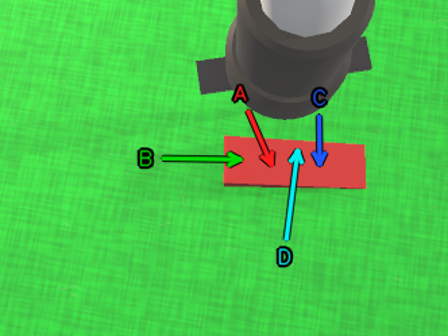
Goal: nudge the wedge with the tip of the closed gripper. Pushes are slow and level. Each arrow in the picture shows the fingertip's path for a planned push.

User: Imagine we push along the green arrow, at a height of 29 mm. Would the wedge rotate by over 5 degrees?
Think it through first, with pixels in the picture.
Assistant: The push goes from [163, 158] to [240, 159].
In the picture, it goes mostly right.
The center of mass is at [275, 163].
The push's line passes through the center of mass.
Pushing right, through the center of mass, slides it with almost no turn.
Answer: No
